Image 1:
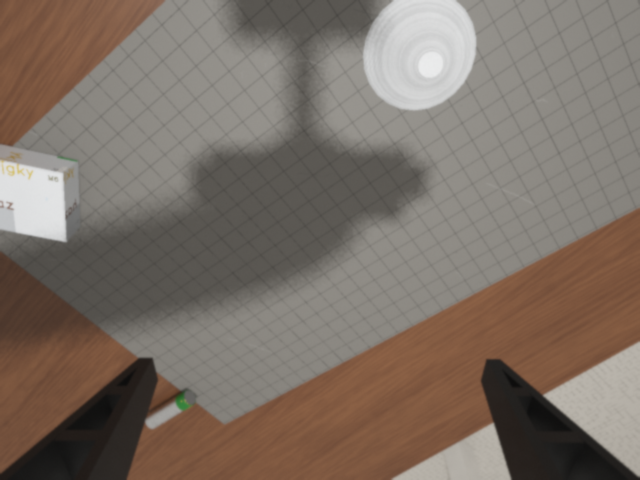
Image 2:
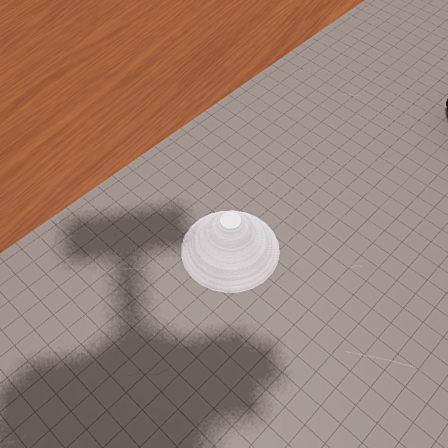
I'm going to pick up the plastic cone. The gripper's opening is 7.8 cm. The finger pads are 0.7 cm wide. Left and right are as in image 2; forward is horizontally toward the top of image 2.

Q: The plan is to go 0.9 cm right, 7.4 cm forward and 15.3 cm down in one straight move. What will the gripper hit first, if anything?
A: Nothing
